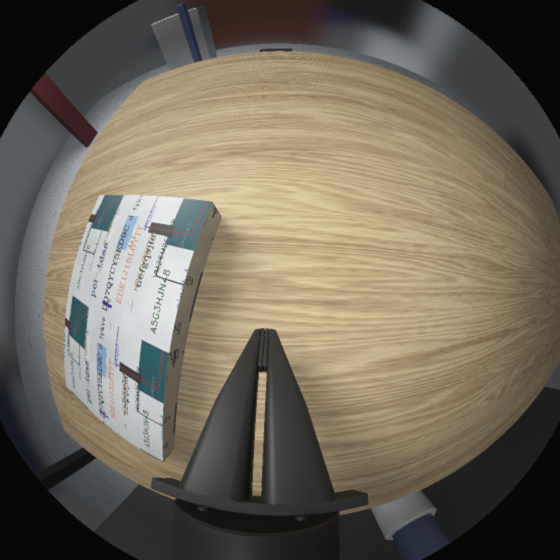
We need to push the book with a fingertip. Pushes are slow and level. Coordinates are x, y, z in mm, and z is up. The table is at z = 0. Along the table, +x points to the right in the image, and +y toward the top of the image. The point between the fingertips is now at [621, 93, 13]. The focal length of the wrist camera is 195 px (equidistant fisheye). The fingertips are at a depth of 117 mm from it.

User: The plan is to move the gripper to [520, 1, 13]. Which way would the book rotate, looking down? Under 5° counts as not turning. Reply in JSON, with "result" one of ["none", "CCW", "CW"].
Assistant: {"result": "CW"}
